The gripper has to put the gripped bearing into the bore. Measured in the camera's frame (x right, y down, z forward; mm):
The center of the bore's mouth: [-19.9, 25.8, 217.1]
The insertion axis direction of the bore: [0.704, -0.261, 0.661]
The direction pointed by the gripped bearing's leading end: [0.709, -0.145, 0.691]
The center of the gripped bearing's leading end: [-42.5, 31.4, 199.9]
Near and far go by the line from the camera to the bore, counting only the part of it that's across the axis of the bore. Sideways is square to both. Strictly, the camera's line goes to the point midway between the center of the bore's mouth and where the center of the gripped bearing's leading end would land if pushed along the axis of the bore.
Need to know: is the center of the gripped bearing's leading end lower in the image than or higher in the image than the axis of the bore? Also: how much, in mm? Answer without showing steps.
Higher, 2.9 mm
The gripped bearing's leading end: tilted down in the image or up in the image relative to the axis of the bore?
Down
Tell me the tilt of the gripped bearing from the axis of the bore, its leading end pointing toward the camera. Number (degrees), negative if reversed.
-3
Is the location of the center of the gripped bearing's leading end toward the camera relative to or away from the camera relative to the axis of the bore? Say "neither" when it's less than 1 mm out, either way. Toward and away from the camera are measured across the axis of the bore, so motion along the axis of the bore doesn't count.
Away
